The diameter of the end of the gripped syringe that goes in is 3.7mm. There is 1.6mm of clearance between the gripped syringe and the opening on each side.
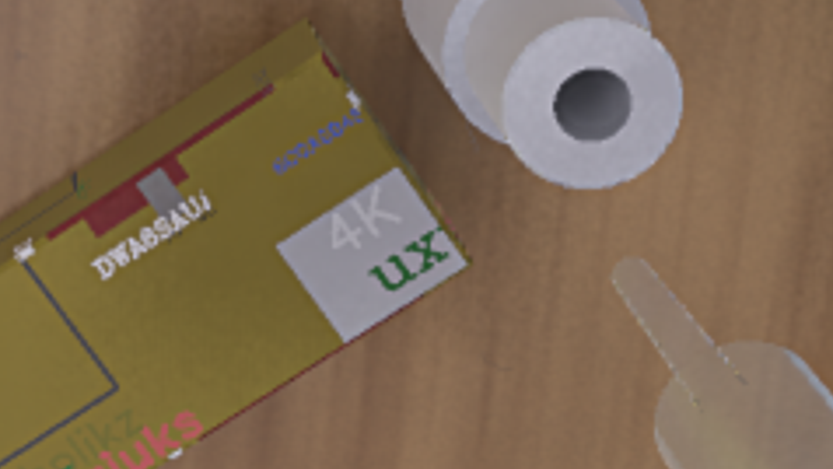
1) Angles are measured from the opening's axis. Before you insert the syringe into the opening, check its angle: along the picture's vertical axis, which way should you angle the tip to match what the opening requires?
Down
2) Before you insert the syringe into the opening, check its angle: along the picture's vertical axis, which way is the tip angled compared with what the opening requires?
Up
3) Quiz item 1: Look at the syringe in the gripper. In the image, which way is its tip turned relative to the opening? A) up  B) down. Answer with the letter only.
A
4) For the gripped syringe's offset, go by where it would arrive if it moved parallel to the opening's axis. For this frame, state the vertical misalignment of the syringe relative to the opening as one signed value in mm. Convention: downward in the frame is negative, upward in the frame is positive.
-4.1 mm
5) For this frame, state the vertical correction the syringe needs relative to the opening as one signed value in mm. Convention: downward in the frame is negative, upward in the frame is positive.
+4.1 mm
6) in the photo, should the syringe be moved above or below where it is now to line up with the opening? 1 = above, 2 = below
1
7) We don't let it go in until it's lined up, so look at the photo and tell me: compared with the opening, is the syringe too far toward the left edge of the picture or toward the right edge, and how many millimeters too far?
Toward the left edge, 4.5 mm
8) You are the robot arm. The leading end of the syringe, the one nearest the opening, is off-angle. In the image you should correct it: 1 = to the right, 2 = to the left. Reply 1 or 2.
1
